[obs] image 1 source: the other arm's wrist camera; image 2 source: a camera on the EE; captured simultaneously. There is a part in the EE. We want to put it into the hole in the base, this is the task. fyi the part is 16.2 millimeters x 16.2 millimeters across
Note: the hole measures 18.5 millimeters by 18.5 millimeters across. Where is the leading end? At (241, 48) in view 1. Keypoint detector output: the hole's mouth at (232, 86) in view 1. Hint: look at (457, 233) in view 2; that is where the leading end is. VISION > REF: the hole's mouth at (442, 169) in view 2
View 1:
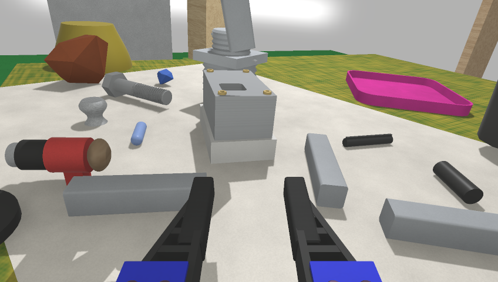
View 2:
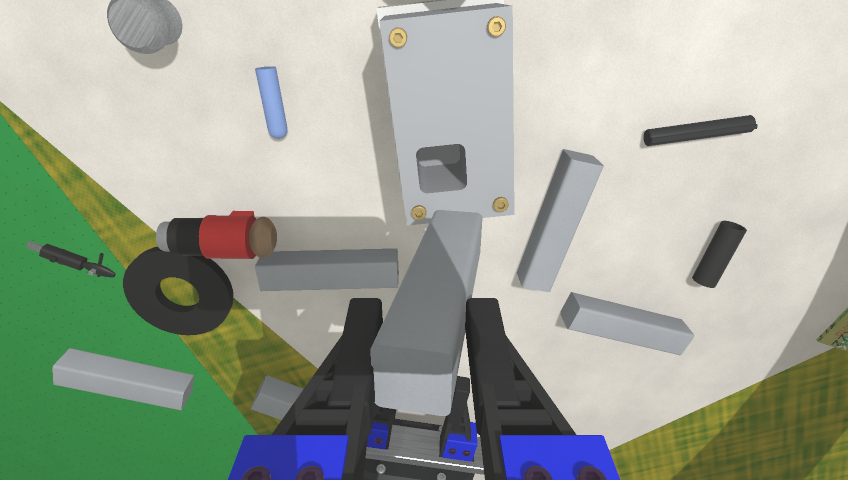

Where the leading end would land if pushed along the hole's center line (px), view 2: (450, 198)
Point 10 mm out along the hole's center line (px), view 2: (443, 178)

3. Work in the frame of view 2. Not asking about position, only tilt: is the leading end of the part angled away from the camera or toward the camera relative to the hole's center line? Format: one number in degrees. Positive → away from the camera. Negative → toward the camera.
5

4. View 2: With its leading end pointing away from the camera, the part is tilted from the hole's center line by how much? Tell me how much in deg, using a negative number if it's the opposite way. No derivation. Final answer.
5
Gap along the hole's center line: 29 mm

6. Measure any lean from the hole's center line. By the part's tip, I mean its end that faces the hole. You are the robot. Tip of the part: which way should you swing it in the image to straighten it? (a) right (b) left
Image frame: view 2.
b

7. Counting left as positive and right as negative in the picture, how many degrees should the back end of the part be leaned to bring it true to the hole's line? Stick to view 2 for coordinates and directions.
-11°
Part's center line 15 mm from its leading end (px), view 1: (238, 24)
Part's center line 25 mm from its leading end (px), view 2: (446, 268)
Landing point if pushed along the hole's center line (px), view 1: (239, 91)

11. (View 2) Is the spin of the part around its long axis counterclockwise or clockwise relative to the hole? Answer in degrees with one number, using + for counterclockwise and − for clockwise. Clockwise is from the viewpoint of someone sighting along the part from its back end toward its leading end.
-6

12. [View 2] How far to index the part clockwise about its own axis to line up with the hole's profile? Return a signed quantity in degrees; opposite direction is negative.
-6

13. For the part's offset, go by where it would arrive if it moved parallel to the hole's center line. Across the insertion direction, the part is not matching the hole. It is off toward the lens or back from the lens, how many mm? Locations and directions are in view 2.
Back from the lens, 13 mm.

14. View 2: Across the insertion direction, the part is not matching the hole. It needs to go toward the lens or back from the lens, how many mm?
Toward the lens, 13 mm.
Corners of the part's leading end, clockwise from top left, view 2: (433, 209), (482, 213), (480, 257), (433, 252)
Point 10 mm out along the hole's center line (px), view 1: (233, 73)

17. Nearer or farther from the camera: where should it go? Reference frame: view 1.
farther

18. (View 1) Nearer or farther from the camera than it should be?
nearer
